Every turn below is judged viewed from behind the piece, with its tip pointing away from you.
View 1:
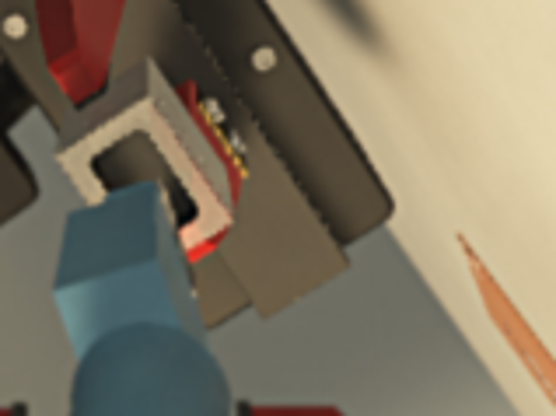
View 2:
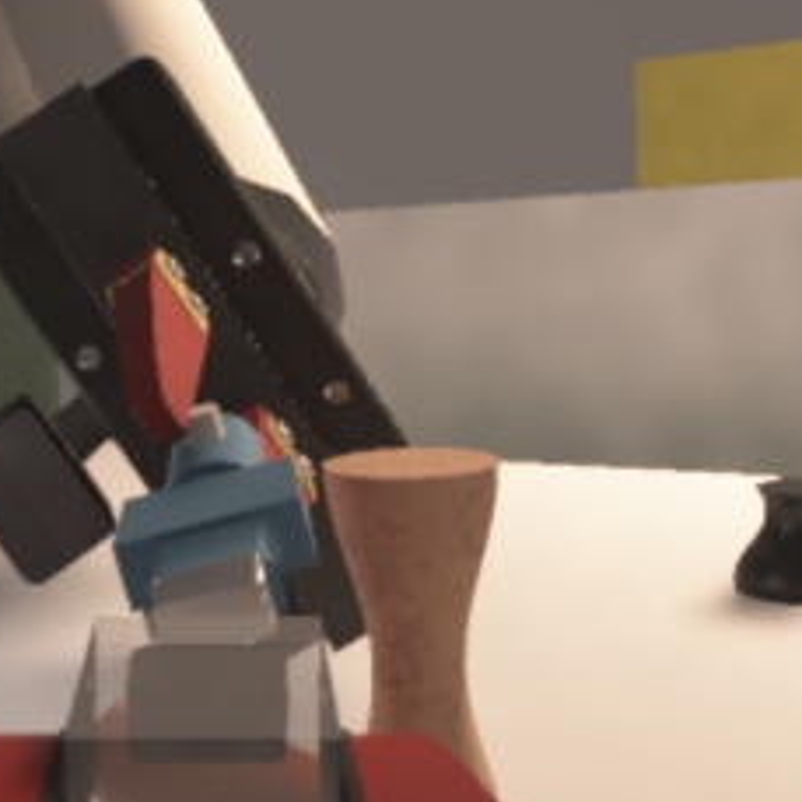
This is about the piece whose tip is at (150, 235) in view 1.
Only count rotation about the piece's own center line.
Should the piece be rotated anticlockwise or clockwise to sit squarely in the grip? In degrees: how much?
Clockwise, 18 degrees
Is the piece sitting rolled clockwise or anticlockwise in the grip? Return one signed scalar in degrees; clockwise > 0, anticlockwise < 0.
-18
